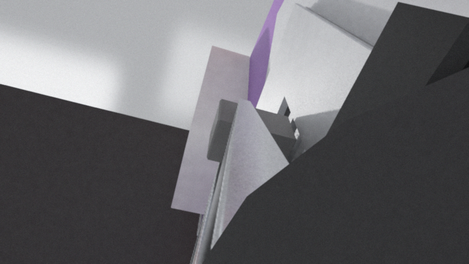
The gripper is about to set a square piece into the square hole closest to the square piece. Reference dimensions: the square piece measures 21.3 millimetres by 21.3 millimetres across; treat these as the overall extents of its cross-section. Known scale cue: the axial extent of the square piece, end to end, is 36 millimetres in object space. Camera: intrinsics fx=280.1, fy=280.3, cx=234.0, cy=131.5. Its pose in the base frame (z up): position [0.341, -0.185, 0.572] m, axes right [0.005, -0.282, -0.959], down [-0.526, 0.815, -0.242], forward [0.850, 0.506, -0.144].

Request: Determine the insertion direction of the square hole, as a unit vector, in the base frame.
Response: [0.00, 0.00, -1.00]
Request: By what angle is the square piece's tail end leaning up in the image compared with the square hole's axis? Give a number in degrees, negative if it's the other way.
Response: 0
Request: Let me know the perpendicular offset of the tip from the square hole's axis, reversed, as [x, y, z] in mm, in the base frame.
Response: [-0.1, 0.0, 0.0]
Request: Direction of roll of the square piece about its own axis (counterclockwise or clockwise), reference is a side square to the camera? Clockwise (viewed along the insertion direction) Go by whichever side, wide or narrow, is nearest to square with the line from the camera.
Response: clockwise
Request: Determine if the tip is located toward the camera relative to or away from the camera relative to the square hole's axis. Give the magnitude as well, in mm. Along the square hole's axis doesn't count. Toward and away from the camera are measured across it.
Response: away, 0.1 mm
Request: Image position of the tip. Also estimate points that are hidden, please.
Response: (284, 145)
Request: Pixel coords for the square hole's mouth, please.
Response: (288, 146)
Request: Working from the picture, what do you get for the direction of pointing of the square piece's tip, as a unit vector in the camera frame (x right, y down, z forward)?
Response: [0.96, 0.24, 0.14]
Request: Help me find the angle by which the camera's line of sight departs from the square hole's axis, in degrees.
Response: 70 degrees
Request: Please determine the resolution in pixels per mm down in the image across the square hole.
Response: 2.1
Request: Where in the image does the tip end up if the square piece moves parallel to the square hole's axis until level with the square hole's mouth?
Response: (288, 146)
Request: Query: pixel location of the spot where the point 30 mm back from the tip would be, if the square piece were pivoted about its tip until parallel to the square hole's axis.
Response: (225, 130)
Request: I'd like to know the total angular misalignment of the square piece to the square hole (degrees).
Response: 0 degrees
